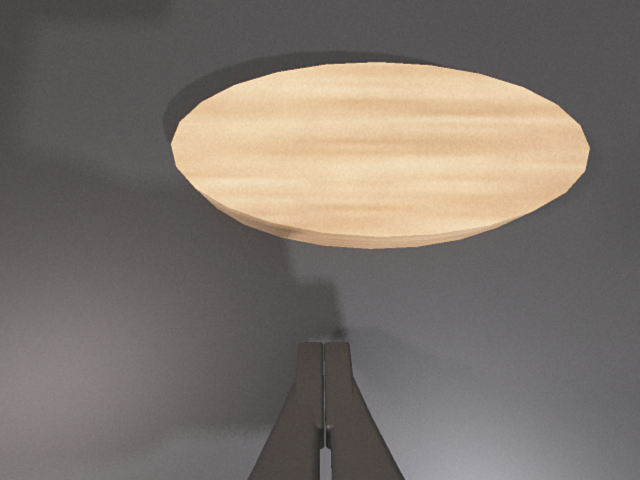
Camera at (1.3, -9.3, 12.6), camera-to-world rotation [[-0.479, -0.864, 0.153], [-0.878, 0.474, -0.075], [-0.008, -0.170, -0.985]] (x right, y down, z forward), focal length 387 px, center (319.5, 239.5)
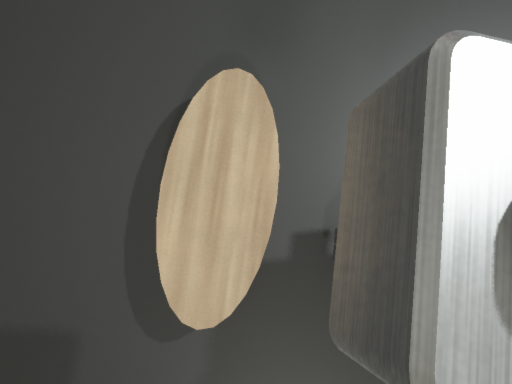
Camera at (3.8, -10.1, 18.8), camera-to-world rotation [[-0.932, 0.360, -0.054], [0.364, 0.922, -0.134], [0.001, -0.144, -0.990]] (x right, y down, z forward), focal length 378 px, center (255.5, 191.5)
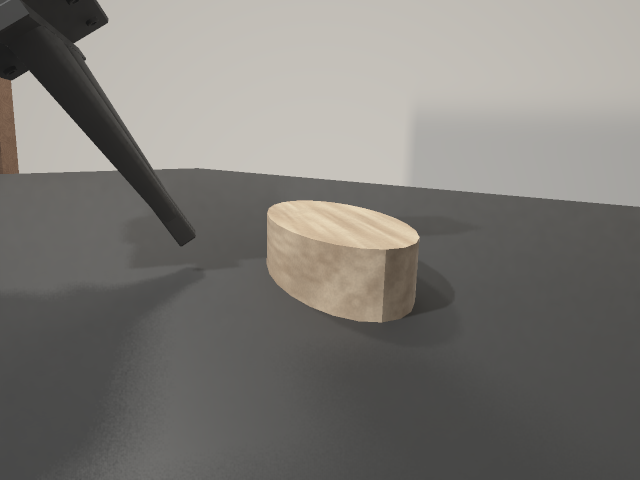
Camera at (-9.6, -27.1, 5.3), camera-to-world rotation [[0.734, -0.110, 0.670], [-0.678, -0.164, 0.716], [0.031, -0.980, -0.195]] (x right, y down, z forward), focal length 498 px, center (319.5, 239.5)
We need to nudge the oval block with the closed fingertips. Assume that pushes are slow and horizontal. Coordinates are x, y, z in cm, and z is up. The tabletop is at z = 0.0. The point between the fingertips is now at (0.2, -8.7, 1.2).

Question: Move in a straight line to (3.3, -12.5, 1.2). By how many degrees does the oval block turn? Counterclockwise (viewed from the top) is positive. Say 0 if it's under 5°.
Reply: 6

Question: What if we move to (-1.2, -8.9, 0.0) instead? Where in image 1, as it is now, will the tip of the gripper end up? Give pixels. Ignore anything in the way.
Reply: (349, 386)

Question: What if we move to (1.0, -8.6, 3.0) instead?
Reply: (301, 331)

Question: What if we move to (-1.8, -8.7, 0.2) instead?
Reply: (356, 409)
